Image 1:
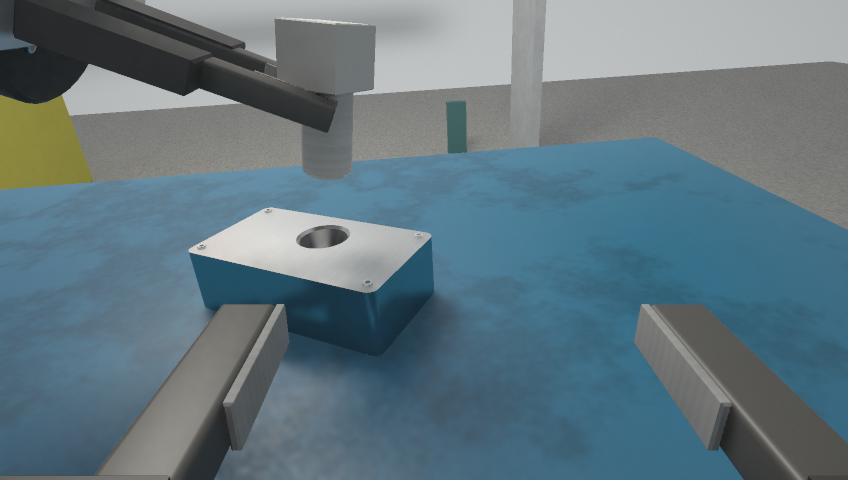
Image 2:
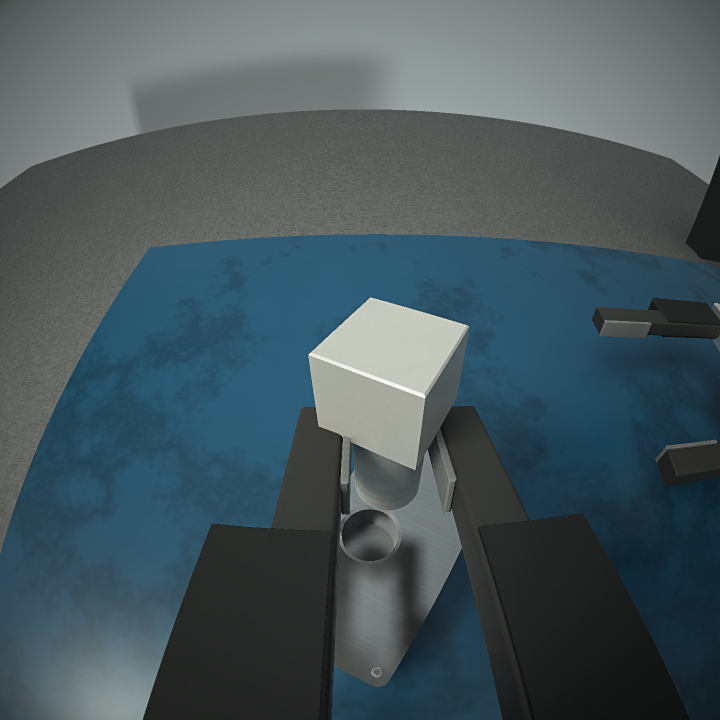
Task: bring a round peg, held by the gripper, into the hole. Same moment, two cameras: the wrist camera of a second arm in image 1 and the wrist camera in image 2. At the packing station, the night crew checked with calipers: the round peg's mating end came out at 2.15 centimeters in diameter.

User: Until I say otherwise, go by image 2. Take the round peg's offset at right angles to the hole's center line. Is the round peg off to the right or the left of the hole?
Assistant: It's off to the right.

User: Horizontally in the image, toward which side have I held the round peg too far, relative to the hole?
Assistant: The right.

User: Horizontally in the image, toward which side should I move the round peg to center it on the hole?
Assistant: The left.

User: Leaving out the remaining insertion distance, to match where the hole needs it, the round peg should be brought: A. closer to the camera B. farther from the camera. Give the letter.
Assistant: A

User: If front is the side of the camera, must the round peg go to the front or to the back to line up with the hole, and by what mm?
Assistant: To the front, 7 mm.

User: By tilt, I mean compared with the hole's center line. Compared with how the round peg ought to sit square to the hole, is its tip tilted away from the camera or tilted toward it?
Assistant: Toward it

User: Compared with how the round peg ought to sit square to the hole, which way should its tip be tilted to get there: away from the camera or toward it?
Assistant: Away from the camera

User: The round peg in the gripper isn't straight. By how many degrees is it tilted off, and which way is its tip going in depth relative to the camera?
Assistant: 7.3°, tip toward the camera

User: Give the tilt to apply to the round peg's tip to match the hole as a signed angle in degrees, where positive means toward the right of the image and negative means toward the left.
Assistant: -2.5°

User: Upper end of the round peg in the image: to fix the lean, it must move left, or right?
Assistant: right

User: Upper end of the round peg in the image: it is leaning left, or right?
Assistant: left
